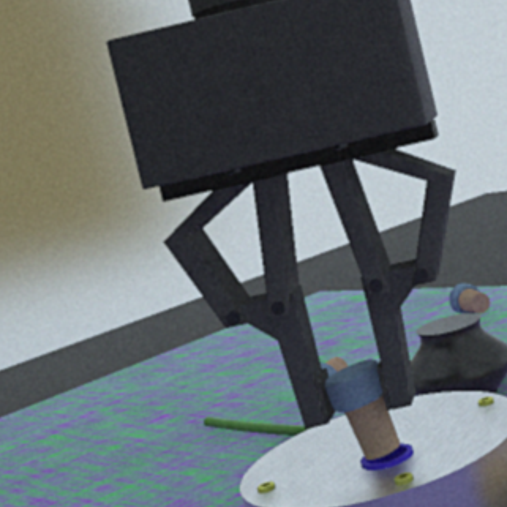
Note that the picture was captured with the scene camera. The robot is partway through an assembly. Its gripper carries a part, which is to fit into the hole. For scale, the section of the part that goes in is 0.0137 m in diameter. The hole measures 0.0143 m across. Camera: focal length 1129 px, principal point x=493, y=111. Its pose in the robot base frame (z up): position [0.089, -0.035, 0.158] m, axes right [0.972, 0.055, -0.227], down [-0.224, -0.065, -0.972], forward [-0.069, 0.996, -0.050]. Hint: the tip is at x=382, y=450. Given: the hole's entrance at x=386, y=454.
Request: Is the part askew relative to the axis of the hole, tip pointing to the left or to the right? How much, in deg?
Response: Right, 9°
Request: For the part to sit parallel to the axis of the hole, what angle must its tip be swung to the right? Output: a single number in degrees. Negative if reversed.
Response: -9
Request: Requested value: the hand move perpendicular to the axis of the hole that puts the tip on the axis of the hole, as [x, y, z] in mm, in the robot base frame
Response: [0.5, 1.4, 0.0]
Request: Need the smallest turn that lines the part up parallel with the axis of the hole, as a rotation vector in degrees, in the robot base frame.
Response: [0, 9, 0]
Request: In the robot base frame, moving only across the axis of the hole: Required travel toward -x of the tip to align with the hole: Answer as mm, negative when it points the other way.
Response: -1
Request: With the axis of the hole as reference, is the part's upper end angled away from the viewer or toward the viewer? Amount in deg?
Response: Away, 2°
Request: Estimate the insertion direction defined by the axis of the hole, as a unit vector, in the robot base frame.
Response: [0.00, 0.00, -1.00]
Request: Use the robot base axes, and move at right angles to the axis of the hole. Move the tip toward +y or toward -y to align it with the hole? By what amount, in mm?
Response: +y, 1 mm
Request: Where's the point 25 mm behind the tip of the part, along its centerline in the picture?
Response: x=354, y=381
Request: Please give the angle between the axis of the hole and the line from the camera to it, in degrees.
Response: 72°
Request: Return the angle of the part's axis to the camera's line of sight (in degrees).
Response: 75°
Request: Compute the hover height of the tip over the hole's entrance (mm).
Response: 2 mm
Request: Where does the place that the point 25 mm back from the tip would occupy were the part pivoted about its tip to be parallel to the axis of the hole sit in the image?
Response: x=365, y=378
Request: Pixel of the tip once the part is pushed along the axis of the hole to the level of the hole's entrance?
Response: x=384, y=456
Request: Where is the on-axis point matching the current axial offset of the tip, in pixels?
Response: x=385, y=448
